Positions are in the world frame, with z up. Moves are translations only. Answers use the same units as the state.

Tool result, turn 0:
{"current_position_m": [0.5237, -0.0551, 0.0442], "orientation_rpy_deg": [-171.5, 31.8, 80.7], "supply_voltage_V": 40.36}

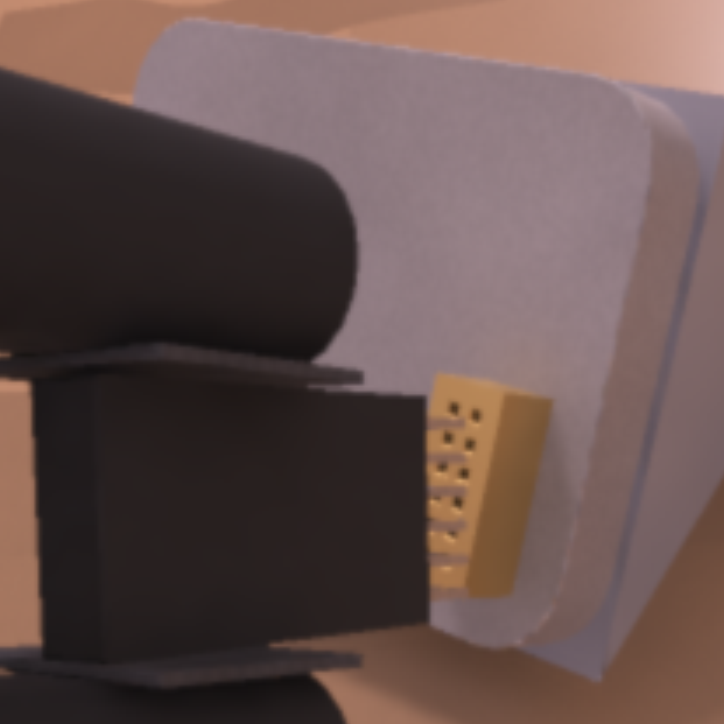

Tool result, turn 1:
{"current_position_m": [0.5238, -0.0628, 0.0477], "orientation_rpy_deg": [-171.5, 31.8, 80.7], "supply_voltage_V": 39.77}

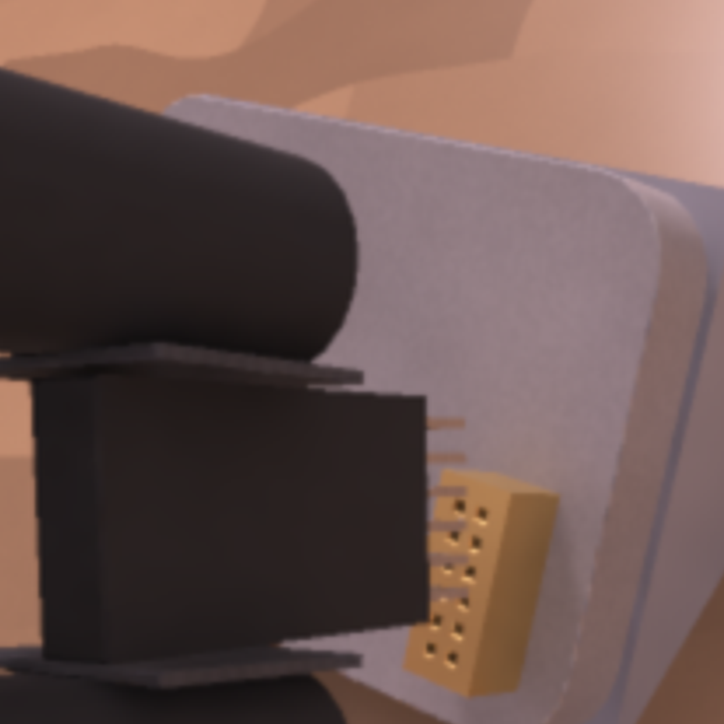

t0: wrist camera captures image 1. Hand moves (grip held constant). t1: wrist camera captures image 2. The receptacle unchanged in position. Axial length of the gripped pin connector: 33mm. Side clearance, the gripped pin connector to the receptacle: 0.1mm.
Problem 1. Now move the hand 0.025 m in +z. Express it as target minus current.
[0.0000, 0.0000, 0.0250]
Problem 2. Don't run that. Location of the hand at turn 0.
[0.5237, -0.0551, 0.0442]
